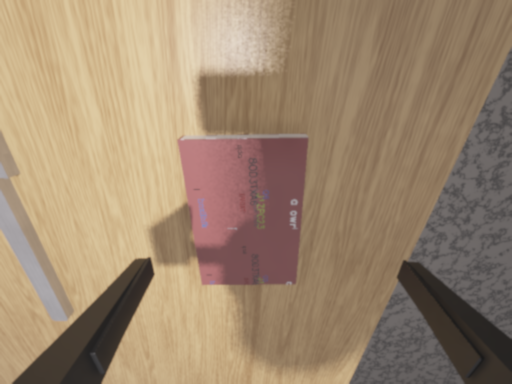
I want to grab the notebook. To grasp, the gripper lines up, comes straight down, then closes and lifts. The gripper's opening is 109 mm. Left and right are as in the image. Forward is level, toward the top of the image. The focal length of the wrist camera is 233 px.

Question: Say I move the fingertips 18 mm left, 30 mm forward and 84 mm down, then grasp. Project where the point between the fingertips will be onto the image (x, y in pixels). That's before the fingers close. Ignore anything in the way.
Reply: (243, 147)

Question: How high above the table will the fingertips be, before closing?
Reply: 7 mm

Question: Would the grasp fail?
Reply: No.

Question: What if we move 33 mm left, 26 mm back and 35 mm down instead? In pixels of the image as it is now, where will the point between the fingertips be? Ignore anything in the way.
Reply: (217, 256)

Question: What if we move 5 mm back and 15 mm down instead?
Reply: (273, 251)

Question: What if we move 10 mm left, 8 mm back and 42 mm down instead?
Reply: (254, 227)
